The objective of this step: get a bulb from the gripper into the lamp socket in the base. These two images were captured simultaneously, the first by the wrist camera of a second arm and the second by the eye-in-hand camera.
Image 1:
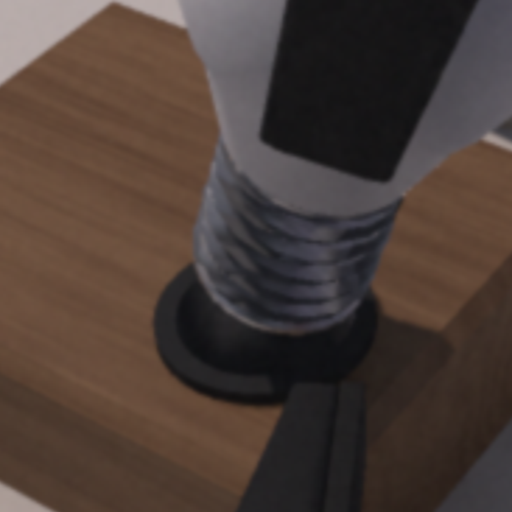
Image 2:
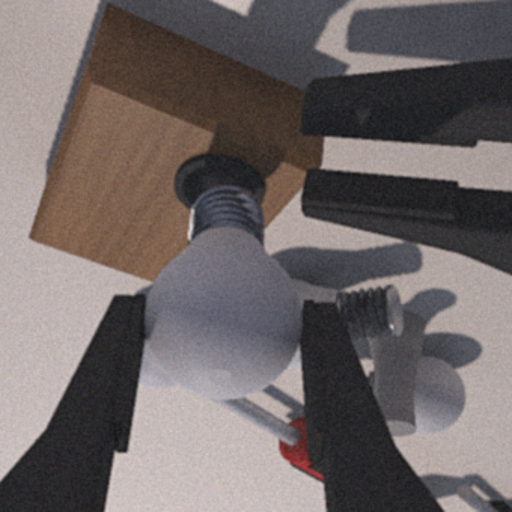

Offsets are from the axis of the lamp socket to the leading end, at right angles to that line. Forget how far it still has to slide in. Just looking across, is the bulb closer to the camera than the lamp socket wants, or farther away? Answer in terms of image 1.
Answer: closer
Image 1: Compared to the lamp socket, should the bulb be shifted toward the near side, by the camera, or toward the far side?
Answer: Toward the far side, 3.9 mm.
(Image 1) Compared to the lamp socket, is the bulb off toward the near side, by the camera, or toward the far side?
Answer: Toward the near side, 3.9 mm.
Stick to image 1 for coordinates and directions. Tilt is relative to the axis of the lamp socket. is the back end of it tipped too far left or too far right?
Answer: right
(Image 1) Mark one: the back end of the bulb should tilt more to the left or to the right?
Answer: left
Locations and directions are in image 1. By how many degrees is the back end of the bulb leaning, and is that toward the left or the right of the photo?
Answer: 16°, toward the right.
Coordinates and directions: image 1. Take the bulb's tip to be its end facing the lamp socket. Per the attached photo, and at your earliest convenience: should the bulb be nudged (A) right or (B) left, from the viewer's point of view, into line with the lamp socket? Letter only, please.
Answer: B
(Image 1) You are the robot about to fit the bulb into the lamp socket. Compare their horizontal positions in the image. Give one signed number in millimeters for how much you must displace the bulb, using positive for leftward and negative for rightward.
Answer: +2.0 mm
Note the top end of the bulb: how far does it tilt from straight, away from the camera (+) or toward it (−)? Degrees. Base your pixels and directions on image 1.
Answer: -11°
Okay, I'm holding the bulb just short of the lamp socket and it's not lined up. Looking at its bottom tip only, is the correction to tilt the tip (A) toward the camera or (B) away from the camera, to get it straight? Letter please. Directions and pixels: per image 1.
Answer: A
